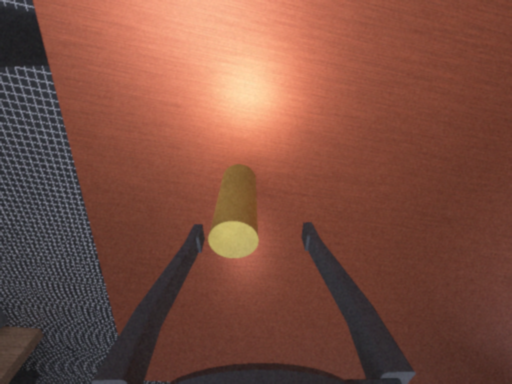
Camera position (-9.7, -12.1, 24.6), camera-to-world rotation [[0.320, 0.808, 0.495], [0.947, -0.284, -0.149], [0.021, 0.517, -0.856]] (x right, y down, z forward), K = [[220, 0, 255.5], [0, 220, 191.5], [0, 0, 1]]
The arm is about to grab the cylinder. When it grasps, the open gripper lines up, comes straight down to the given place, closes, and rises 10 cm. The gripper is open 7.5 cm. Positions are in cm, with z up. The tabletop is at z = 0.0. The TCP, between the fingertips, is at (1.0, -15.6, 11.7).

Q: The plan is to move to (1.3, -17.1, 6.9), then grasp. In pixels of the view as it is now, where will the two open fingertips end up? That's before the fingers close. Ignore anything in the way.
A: (200, 203) and (278, 202)

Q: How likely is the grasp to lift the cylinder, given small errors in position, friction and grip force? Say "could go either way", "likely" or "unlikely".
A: likely
